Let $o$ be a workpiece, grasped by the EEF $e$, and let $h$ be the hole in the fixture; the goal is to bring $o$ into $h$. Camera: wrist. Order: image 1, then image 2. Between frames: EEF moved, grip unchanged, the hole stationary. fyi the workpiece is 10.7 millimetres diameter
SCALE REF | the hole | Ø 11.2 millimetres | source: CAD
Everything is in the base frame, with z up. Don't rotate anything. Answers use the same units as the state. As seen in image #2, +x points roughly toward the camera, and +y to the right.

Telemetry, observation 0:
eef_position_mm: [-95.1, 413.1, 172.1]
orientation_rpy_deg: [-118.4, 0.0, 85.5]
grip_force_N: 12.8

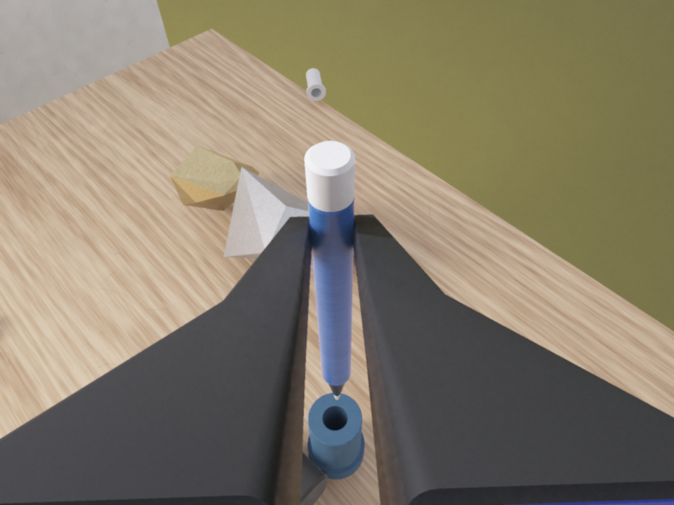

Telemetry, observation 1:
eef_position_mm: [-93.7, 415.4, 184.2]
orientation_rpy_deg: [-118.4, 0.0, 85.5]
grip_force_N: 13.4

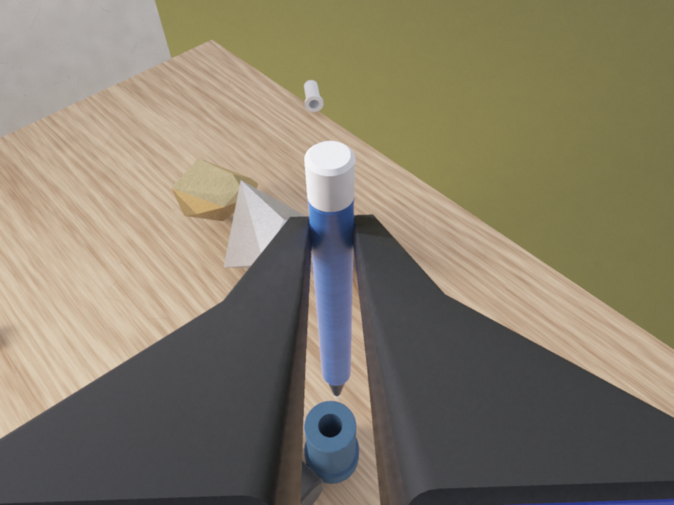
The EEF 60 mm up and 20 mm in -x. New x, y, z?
[-113.7, 415.4, 244.2]
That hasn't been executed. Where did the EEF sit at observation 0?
[-95.1, 413.1, 172.1]
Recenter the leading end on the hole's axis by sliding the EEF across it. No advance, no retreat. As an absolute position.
[-96.4, 412.0, 184.2]
